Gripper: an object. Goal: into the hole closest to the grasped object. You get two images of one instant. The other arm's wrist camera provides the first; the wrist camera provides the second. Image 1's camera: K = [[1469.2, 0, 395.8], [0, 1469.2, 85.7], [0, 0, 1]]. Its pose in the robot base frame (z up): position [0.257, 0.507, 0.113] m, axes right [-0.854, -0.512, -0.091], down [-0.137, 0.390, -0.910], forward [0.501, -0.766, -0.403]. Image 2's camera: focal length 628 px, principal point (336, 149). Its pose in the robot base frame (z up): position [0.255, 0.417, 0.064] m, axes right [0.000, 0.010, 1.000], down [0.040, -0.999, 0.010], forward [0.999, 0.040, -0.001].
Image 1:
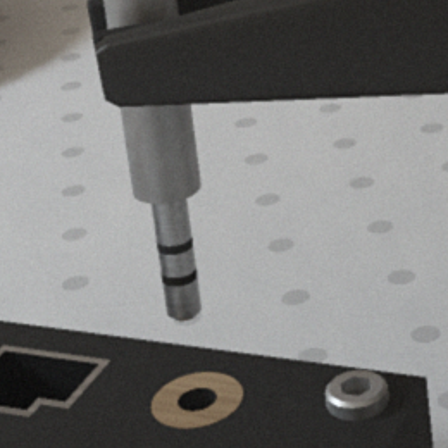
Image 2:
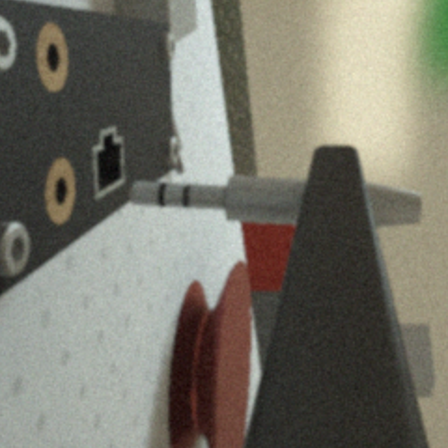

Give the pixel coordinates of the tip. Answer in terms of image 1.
(184, 314)

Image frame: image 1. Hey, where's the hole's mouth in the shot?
(197, 399)

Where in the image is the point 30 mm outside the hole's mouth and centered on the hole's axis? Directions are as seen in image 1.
(151, 138)

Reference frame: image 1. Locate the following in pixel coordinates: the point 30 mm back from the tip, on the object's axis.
(145, 33)

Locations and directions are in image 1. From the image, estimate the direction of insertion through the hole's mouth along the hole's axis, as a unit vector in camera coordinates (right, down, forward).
[0.09, 0.91, 0.40]

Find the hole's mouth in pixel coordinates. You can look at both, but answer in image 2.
(60, 191)

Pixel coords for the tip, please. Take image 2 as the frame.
(131, 193)

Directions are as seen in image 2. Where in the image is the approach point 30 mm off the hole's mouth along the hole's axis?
(269, 193)

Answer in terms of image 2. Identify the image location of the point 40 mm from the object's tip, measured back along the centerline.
(410, 207)

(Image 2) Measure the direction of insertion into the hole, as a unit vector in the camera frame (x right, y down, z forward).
[-1.00, -0.01, 0.00]

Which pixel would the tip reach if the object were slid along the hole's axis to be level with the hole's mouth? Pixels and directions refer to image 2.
(60, 192)

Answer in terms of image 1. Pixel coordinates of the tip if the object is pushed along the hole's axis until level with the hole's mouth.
(199, 399)

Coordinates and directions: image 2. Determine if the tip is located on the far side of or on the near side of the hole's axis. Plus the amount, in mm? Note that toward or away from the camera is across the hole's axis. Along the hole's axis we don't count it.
Near side, 0.2 mm

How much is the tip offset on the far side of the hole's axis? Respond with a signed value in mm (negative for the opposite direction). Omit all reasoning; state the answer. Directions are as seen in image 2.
-0.2

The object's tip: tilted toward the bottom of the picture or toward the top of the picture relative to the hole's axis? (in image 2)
Up

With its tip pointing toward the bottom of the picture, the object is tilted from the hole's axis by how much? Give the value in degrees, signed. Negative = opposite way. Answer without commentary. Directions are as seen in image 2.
-2.4

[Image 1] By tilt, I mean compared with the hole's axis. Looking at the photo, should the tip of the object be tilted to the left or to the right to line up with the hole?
To the right.
